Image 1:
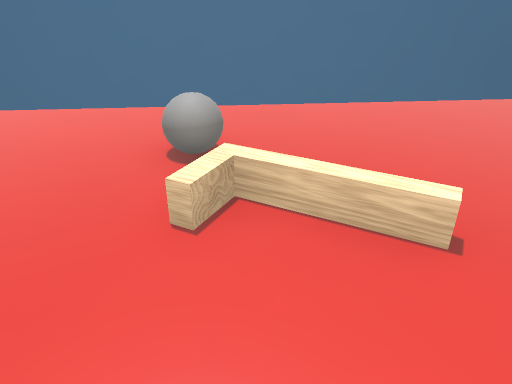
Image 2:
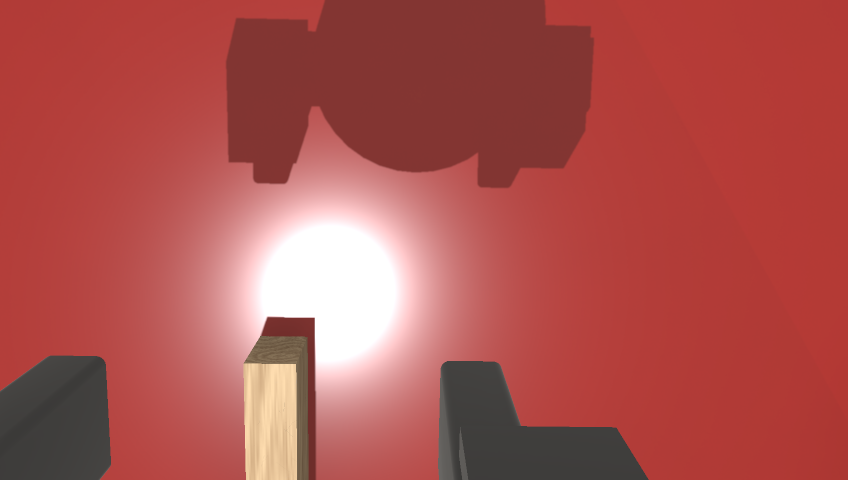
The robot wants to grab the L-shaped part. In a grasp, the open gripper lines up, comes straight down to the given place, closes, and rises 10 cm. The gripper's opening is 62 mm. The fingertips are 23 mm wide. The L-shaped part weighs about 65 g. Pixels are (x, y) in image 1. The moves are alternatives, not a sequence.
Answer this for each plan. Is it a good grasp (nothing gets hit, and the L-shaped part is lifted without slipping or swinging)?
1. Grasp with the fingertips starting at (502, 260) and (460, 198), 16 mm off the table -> No.
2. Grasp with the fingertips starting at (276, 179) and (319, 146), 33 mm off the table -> No.
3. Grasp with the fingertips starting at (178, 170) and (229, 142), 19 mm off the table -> No.
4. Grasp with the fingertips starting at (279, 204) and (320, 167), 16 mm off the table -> Yes.
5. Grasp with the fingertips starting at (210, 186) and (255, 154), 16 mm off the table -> No.
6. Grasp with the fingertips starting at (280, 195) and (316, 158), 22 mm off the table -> Yes.
